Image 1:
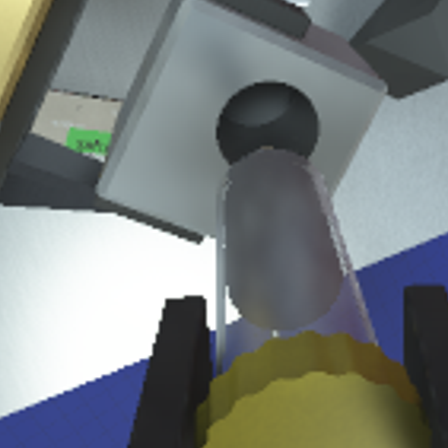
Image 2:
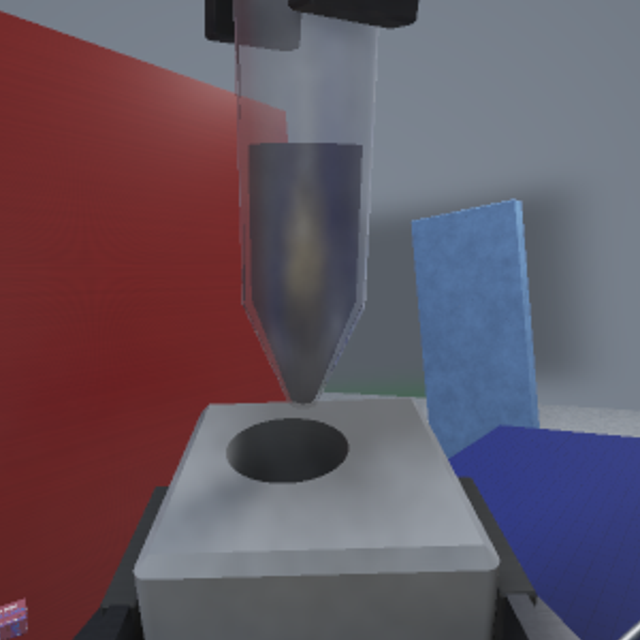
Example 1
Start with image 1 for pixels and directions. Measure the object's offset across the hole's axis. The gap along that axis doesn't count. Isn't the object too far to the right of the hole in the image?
No
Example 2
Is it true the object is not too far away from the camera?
No
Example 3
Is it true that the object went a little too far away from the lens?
Yes
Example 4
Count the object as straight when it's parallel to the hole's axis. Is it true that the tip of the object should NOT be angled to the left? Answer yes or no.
no
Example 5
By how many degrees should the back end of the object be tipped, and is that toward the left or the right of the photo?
3°, toward the right.
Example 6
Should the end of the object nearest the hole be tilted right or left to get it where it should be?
left
